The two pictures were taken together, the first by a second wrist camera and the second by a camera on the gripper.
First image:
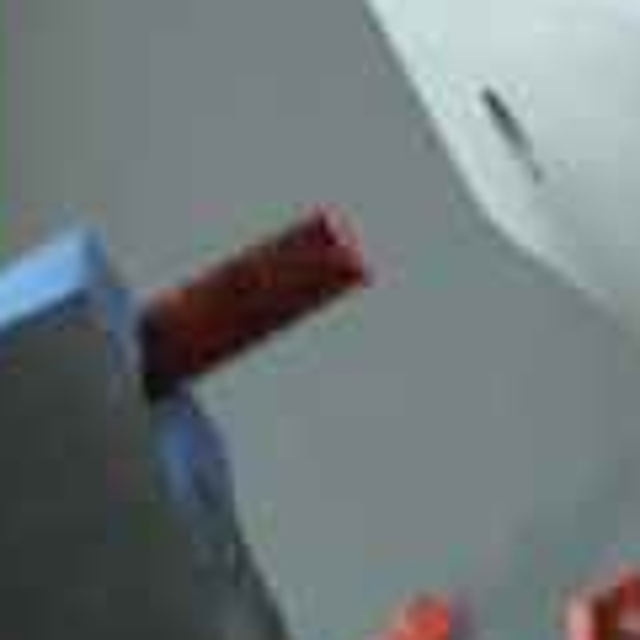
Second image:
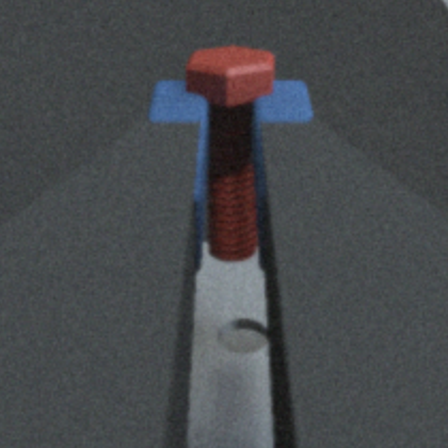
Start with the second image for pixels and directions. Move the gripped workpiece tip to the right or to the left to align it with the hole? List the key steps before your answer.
Leading end at (232,251), hole at (243,335)
Gap along the axis ≈ 13.9 mm
Pushed straight in, it lands at (232,319)
Its miss has a component of 10.3 px to the left
Scale that way ≈ 6.15 px/mm
Offset = 10.3 / 6.15 = 1.7 mm
=> right
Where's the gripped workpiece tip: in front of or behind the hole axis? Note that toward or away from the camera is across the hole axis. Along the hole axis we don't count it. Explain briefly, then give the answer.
The second image: leading end at (232,251), hole at (243,335)
The first image: leading end at (351,241), hole at (513,135)
Let g be the gap along the axis, d the offset away from the second image's camera, and s the offset to the right in the second image
s ≈ -1.7 mm
In the second image it looks 12.9 mm out along the axis: 0.75 g + 0.66 d = 12.9
In the first image it looks 14.4 mm out along the axis: 0.98 g + 0.19 d - 0.06 s = 14.4
Solving: g = 13.9 mm, d = 3.8 mm
=> behind
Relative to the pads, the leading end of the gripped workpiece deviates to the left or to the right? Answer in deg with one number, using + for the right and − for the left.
1
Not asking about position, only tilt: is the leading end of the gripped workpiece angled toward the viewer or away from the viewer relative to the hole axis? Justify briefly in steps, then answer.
If it were straight, the gripped workpiece would be seen about 54° from end-on
It's seen about 62° from end-on
Its back end leans 62 - 54 = 8° away from the viewer, so its leading end points toward the viewer
=> toward
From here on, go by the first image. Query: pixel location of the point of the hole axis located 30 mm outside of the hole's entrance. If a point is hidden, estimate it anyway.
(170,348)
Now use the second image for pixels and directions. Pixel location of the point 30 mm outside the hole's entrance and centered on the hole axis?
(243,177)
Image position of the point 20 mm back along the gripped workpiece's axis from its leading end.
(231,132)
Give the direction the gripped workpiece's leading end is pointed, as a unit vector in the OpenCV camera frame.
[0.01, 0.95, 0.33]
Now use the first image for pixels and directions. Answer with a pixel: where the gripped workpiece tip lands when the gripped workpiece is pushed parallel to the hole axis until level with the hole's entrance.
(506,145)
